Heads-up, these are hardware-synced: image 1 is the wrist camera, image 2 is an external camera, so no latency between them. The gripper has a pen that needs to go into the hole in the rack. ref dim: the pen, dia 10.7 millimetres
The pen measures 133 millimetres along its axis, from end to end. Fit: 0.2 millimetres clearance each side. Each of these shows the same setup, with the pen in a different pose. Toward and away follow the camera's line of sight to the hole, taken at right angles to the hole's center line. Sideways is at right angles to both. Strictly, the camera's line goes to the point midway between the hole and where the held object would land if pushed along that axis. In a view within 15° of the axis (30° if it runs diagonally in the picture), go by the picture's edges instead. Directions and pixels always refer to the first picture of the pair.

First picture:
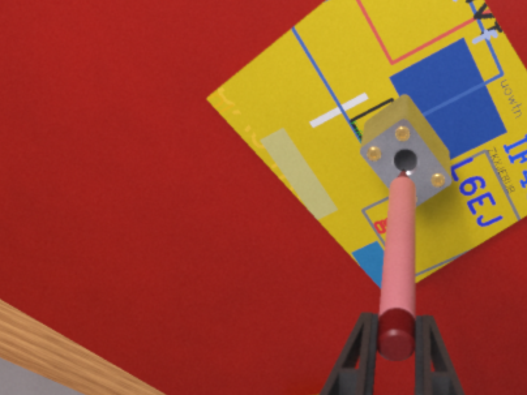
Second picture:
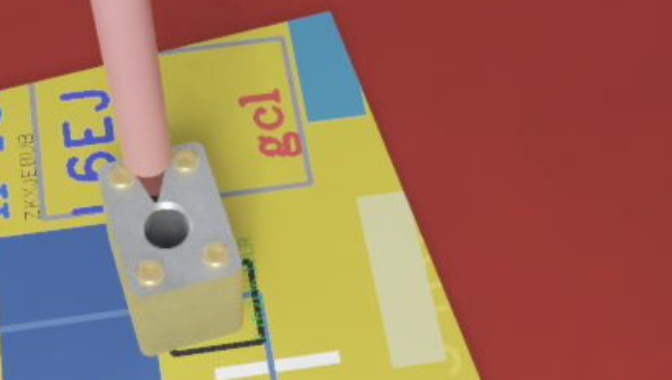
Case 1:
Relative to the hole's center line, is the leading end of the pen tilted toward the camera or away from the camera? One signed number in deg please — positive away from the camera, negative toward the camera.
3

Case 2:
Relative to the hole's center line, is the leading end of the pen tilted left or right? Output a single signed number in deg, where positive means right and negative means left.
0
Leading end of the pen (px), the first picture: (403, 170)
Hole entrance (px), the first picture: (405, 161)
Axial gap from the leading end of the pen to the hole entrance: 21 mm

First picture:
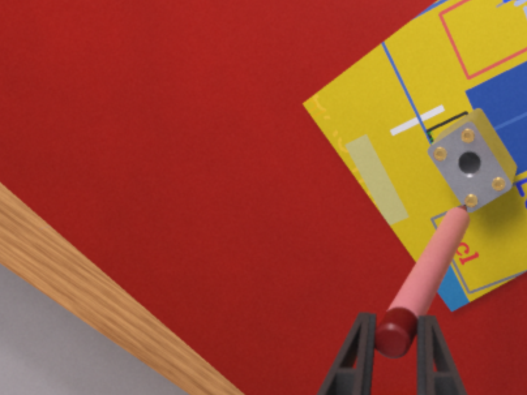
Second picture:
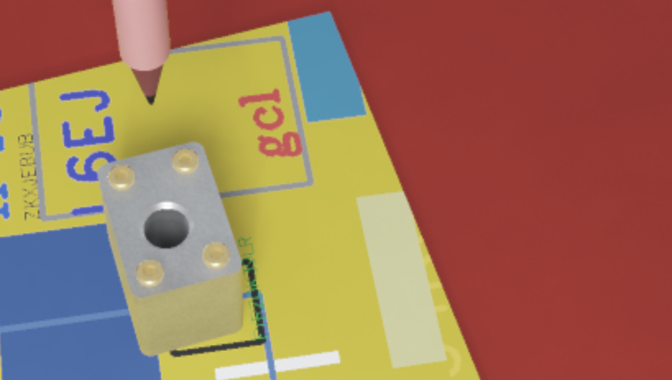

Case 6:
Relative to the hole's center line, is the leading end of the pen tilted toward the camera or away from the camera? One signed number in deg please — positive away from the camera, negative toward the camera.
1

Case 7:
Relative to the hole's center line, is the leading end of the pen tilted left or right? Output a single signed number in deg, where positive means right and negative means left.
1
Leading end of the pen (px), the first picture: (465, 205)
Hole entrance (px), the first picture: (469, 163)
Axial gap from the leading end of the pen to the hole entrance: 41 mm
